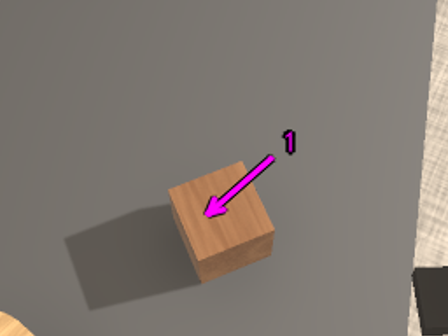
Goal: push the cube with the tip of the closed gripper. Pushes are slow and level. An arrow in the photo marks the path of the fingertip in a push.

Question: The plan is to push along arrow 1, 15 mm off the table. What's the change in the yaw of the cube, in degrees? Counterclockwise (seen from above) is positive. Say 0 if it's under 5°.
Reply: 41
